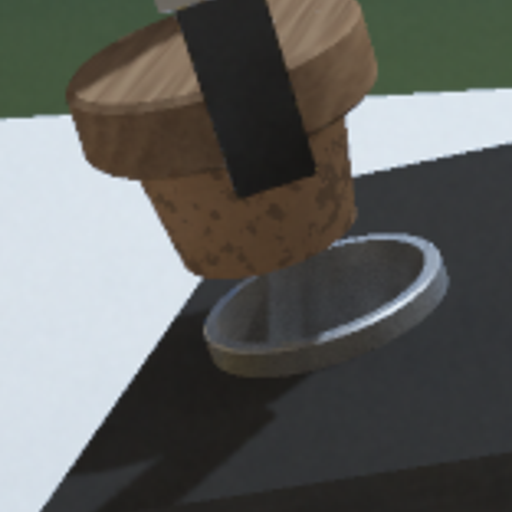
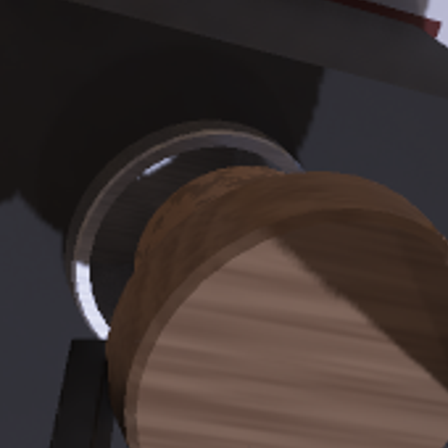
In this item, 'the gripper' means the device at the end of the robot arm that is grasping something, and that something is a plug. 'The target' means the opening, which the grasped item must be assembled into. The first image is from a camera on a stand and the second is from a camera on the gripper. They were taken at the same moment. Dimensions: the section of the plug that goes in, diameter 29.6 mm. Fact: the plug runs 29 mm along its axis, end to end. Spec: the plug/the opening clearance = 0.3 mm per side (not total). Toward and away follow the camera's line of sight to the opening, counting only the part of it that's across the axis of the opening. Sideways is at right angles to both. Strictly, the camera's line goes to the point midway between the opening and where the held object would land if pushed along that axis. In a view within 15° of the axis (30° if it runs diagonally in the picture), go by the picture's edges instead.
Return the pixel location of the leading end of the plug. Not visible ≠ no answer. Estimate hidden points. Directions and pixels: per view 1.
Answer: (269,235)

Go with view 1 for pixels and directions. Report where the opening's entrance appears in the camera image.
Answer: (320,289)

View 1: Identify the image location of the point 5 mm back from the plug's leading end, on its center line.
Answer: (259,201)

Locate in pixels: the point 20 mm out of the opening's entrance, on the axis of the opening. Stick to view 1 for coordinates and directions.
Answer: (275,155)

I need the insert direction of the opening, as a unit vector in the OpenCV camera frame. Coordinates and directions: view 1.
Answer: [0.31, 0.94, 0.12]

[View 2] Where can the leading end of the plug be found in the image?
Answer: (232,257)

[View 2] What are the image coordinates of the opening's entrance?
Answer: (202,254)

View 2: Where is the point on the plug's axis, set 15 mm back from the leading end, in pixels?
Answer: (273,320)

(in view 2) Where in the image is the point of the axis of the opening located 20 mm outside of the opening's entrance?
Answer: (261,329)

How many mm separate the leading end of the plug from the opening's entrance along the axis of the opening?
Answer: 9.5 mm

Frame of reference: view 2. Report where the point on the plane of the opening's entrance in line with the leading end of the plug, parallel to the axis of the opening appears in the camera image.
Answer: (205,224)

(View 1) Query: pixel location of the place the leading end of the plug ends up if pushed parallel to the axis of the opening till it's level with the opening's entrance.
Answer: (290,298)

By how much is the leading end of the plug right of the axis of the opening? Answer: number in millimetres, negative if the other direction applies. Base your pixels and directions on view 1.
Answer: -4.3

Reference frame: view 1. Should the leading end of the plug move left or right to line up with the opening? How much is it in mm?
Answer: 4.3 mm right

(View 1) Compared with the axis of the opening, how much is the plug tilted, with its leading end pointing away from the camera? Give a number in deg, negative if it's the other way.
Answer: 3

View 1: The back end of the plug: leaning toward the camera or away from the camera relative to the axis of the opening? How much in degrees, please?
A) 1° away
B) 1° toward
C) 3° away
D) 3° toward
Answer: D

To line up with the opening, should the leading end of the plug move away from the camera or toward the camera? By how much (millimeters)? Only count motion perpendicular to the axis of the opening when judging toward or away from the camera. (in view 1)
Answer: 0.5 mm toward

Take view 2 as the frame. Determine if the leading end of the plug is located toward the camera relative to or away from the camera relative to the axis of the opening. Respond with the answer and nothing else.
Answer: toward

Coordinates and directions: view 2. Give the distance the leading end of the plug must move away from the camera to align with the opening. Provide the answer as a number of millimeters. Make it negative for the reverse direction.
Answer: 3.4

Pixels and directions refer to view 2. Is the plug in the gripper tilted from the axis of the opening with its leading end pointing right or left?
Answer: right

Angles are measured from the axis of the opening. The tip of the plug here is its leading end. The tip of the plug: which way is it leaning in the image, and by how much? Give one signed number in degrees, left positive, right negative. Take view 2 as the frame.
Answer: -4°
